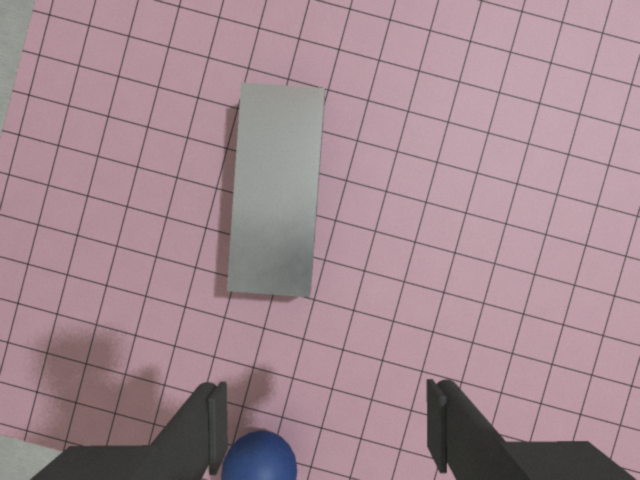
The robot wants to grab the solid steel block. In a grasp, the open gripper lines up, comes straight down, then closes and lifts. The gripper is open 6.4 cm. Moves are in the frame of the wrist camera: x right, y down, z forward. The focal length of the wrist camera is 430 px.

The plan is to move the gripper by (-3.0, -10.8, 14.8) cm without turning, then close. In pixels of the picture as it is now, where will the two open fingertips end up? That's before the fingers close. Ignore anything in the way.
(229, 163) and (325, 161)

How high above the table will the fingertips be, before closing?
1.2 cm

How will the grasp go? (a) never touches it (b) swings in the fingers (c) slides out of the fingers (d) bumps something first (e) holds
b

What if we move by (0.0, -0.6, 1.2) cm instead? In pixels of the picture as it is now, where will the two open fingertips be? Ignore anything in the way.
(234, 382) and (418, 380)

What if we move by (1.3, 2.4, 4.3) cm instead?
(280, 431) and (432, 429)

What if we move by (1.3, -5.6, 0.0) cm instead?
(268, 241) and (467, 239)

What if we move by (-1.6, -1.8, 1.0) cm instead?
(188, 350) and (373, 348)
